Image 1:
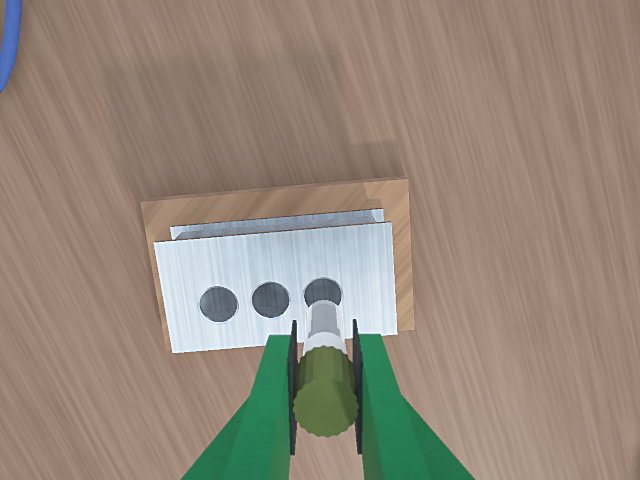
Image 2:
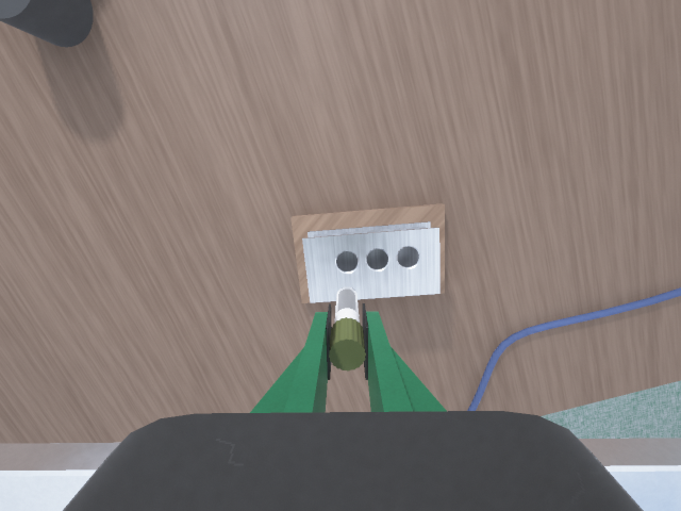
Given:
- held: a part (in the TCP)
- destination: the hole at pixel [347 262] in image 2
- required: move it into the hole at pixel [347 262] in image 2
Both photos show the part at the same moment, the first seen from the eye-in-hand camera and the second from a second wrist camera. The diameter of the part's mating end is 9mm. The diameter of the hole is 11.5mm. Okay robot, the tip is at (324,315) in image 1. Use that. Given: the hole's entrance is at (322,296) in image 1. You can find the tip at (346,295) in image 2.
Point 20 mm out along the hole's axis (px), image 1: (324,323)
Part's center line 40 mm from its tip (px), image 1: (325,397)
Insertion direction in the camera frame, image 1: [-0.01, -0.26, 0.96]
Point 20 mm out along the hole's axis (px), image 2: (346,274)
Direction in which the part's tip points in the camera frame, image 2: [0.01, -0.30, 0.95]
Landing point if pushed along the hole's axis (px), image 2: (347,274)
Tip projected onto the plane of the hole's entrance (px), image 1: (321,276)

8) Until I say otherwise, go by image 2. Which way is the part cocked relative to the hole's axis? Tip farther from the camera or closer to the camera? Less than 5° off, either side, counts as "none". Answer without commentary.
none

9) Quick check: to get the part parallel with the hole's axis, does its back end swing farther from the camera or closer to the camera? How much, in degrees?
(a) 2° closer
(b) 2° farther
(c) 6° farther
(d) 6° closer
a

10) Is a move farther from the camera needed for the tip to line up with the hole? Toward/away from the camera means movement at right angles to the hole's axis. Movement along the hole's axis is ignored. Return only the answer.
No

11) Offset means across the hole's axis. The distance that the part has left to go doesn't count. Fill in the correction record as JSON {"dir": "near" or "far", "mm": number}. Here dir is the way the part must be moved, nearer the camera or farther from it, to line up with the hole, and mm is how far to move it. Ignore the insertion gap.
{"dir": "near", "mm": 7}

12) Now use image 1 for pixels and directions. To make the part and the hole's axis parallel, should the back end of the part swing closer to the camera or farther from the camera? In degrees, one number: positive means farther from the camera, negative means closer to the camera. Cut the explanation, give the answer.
2

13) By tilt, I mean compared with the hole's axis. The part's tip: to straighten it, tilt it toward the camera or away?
Toward, by 2°.
